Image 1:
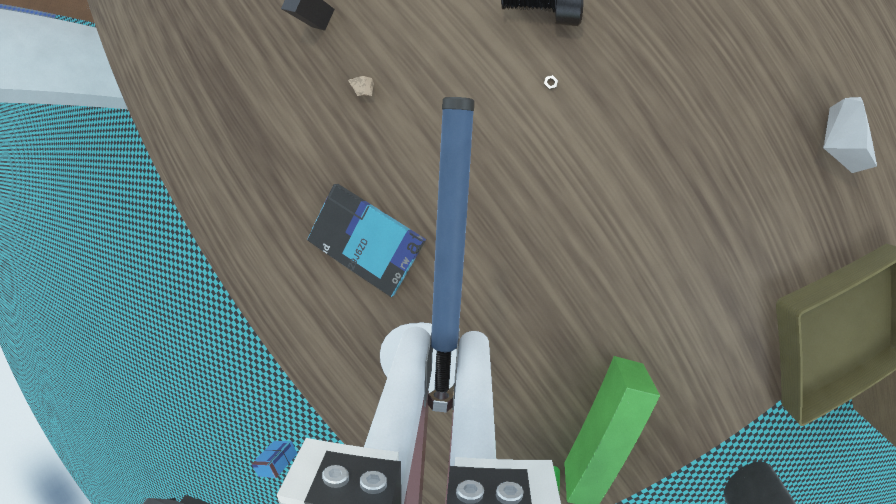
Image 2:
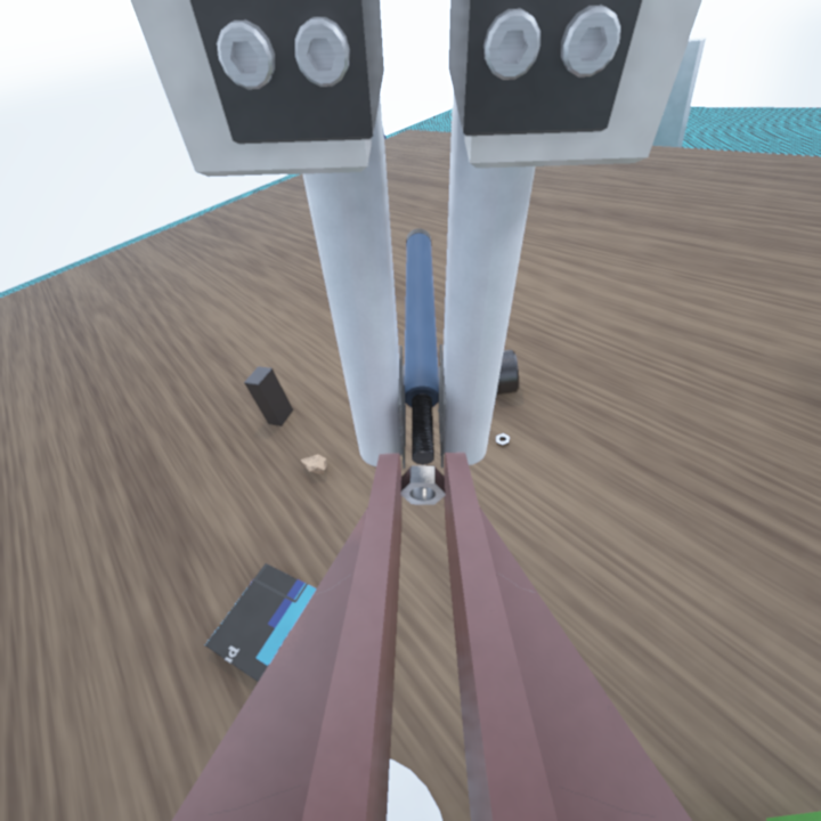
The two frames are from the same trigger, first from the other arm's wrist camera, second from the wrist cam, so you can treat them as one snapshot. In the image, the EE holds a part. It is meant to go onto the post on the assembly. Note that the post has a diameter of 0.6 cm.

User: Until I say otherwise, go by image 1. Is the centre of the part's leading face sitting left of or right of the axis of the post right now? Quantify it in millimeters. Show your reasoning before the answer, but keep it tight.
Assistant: Leading end at x=441, y=395, post at x=441, y=389
Gap along the axis ≈ 4.1 mm
Pushed straight on, it lands at x=441, y=386
Its miss has a component of 0.1 px right
Scale that way ≈ 2.49 px/mm
Offset = 0.1 / 2.49 = 0.0 mm
Final answer: 0.0 mm
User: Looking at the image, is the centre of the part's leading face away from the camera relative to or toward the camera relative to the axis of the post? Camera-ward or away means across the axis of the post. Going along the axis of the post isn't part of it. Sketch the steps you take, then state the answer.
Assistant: Image 1: leading end at x=441, y=395, post at x=441, y=389
Image 2: leading end at x=423, y=476, post at x=423, y=459
Let g be the gap along the axis, d the offset away from image 1's camera, and s the offset to the right in image 1
s ≈ 0.0 mm
In image 1 it looks 2.6 mm out along the axis: 0.82 g - 0.58 d = 2.6
In image 2 it looks 4.2 mm out along the axis: 0.83 g + 0.56 d + 0.02 s = 4.2
Solving: g = 4.1 mm, d = 1.4 mm
Final answer: away
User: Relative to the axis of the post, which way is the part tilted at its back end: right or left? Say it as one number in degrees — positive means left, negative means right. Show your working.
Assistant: Leading end at x=441, y=395
10 mm back along its center line: x=439, y=414
If it were straight, that would be at x=440, y=413
The difference has a component of 1.0 px left
At about 2.38 px/mm, that's 1.0 / 2.38 = 0.4 mm
Its back end leans asin(0.4 / 10) = 2° that way, so its leading end points right
Final answer: 2
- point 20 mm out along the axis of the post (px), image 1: x=439, y=426
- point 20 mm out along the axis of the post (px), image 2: x=424, y=534
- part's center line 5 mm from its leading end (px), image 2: x=422, y=493
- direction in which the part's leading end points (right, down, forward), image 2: [0.05, -0.74, 0.67]
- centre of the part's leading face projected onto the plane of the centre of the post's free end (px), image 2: x=423, y=462
